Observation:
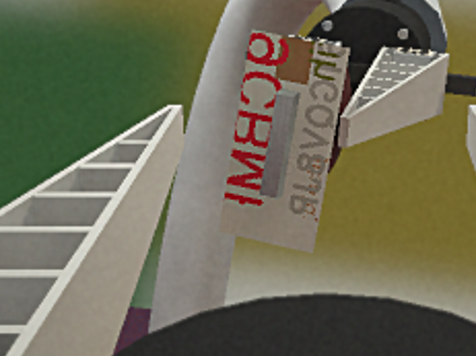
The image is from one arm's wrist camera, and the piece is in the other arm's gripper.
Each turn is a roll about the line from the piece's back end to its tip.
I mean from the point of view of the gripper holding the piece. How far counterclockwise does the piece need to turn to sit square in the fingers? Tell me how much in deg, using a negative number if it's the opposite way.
-4
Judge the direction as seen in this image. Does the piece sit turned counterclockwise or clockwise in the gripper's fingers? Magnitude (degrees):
4 deg clockwise
